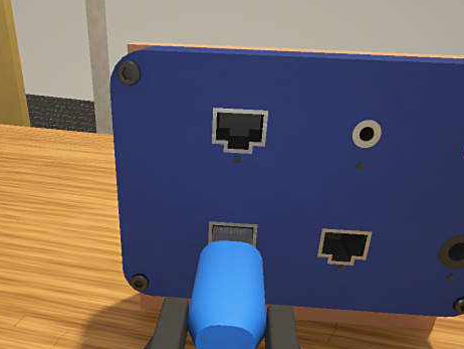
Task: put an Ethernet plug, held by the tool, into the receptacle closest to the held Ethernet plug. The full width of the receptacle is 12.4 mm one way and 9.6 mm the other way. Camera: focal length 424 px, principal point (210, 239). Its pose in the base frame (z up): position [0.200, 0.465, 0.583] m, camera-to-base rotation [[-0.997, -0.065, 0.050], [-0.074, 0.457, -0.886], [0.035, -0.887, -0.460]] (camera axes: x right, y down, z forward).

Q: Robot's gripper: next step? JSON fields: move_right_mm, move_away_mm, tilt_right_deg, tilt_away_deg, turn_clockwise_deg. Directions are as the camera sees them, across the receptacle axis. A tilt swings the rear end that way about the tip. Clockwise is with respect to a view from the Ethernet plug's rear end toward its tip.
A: {"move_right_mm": 0.0, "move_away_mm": 0.1, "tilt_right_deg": 0, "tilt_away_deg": 0, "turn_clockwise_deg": 0}
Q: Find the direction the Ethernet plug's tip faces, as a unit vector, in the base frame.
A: [0.00, -1.00, 0.00]
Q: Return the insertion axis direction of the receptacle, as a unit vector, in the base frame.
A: [0.00, -1.00, 0.00]
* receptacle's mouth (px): (232, 237)
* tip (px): (232, 237)
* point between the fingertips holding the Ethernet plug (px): (227, 316)
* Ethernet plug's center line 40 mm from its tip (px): (226, 320)
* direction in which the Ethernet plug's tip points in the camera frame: [0.07, -0.46, 0.89]
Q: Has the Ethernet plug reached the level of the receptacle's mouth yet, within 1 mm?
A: yes
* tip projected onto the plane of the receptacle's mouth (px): (232, 236)
